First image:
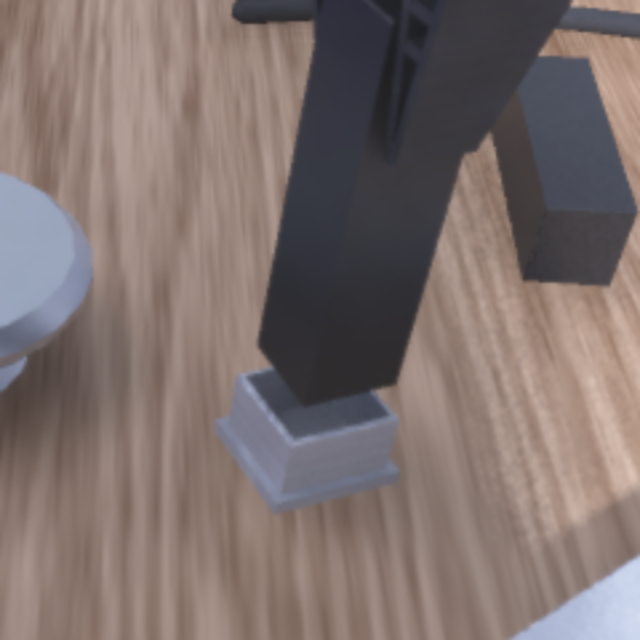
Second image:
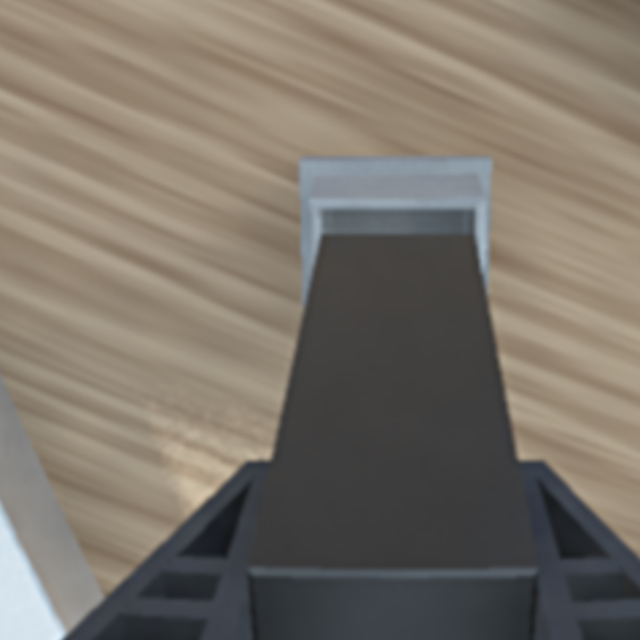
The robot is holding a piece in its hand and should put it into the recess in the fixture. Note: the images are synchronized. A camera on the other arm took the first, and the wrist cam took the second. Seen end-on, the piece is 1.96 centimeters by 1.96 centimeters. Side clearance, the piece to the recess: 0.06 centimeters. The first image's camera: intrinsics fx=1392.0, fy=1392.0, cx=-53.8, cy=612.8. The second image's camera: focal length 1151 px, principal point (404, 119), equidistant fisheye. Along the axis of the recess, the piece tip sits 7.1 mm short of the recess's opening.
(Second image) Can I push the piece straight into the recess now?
Yes. It's lined up and straight, so push it straight in.
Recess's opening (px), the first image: (316, 395)
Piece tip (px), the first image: (325, 366)
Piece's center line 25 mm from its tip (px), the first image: (351, 256)
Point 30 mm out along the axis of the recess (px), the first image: (344, 264)
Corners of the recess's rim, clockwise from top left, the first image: (244, 376), (337, 354), (391, 415), (294, 439)
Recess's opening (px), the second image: (397, 282)
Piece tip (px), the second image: (398, 304)
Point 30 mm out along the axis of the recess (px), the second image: (404, 376)
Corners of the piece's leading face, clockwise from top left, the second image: (320, 232), (475, 232), (472, 372), (324, 372)
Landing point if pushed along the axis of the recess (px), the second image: (397, 285)
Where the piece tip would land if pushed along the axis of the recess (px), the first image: (318, 395)
